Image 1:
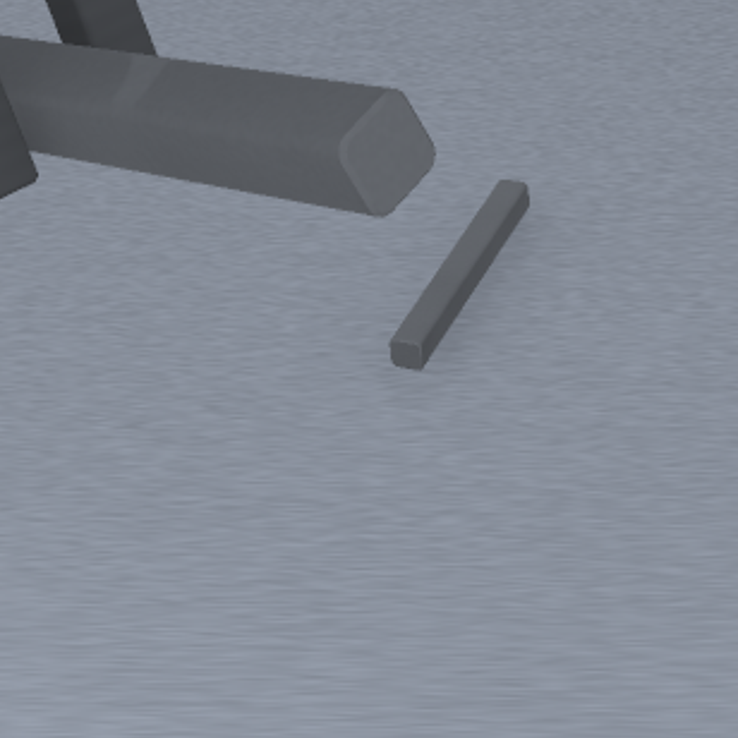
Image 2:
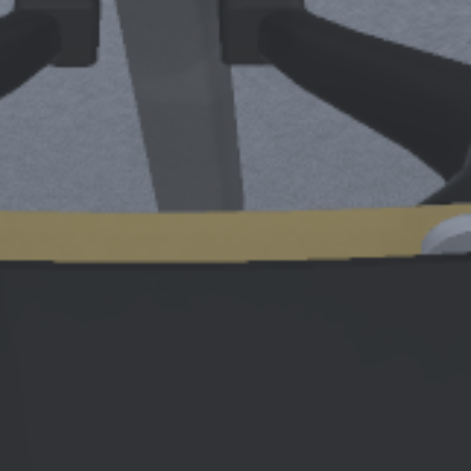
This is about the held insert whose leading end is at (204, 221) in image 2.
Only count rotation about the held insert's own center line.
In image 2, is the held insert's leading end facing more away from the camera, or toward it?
away
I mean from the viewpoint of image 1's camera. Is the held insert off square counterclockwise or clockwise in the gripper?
counterclockwise
